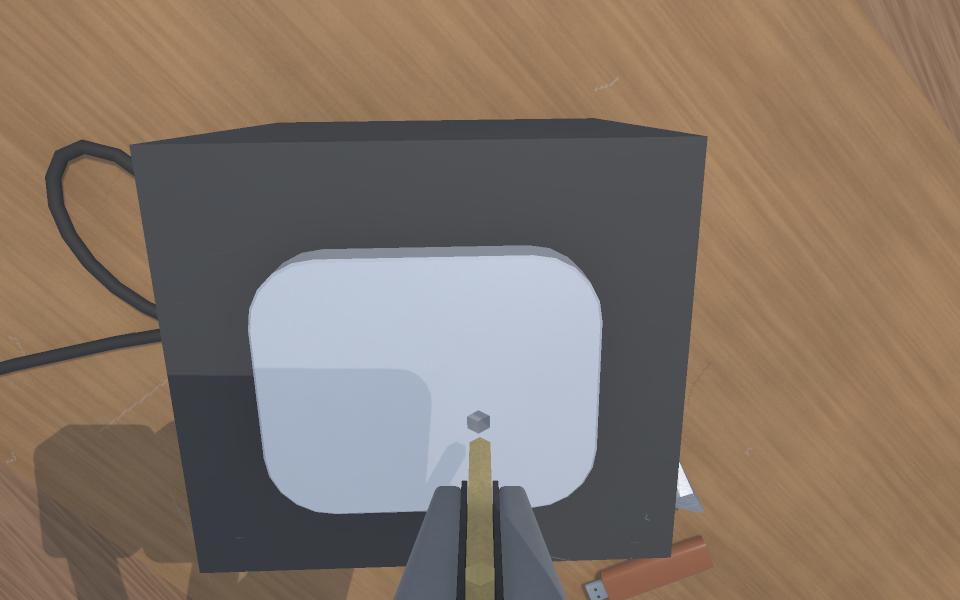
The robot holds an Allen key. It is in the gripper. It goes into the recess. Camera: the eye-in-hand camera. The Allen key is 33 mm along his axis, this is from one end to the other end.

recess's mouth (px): (478, 422)
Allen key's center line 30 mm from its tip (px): (480, 580)
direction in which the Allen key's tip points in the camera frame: [0.00, -0.33, 0.95]
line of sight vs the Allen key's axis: 32°
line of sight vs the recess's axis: 28°
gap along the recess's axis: 12.6 mm
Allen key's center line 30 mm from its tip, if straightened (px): (488, 573)
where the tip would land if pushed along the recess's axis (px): (477, 411)

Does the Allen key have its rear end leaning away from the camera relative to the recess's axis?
yes

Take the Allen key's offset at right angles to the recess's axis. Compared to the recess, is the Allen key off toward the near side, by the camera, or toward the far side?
Toward the near side, 2.1 mm.

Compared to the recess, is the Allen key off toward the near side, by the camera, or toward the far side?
Toward the near side, 2.1 mm.

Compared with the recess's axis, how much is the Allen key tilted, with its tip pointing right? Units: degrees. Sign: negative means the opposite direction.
+2

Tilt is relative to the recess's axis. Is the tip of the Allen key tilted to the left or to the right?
The tip is tilted to the right.
